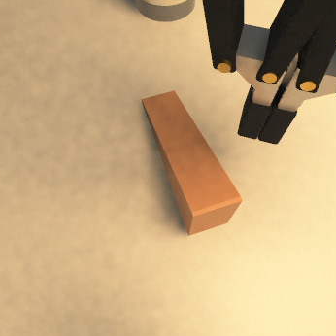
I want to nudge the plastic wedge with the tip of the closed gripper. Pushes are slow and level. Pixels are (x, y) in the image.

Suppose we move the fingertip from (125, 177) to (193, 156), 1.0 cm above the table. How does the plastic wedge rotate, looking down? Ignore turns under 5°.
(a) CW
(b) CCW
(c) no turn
a
